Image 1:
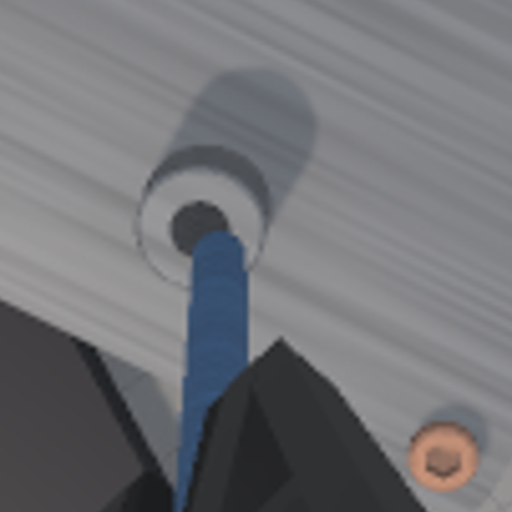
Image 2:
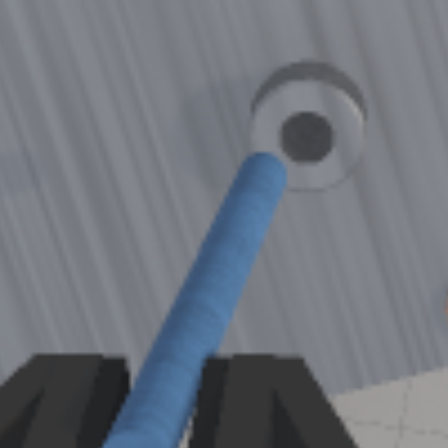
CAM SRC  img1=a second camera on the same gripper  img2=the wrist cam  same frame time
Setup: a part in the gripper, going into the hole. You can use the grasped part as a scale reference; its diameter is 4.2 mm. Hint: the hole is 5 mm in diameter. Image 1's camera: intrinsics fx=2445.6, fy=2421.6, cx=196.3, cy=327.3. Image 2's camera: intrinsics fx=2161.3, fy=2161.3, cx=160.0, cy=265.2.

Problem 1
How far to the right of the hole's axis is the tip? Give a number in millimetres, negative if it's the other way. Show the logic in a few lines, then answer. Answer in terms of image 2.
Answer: Tip at [263, 175], hole at [306, 138]
Gap along the axis ≈ 13.0 mm
Pushed straight in, it lands at [269, 132]
Its miss has a component of 37.4 px left
Scale that way ≈ 10.96 px/mm
Offset = 37.4 / 10.96 = 3.4 mm
Final answer: -3.4
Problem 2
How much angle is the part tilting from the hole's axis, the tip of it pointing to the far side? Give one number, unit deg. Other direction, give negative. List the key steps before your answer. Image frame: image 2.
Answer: Tip at [263, 175]
50 mm back along its center line: [166, 390]
If it were straight, that would be at [226, 414]
The difference has a component of 14.3 px to the near side
At about 14.25 px/mm, that's 14.3 / 14.25 = 1.0 mm
Its tail end leans asin(1.0 / 50) = 1° that way, so its tip points to the far side
Final answer: 1
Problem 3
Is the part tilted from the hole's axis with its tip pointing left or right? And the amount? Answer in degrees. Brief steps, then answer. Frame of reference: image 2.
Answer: Tip at [263, 175]
50 mm back along its center line: [166, 390]
If it were straight, that would be at [226, 414]
The difference has a component of 62.0 px left
At about 15.59 px/mm, that's 62.0 / 15.59 = 4.0 mm
Its tail end leans asin(4.0 / 50) = 5° that way, so its tip points right
Final answer: Right, 5°
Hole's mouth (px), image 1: [200, 230]
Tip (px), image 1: [219, 257]
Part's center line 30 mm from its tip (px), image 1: [215, 387]
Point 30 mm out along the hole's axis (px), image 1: [161, 360]
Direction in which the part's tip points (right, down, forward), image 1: [0.02, -0.31, 0.95]
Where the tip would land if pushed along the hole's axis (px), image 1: [232, 207]
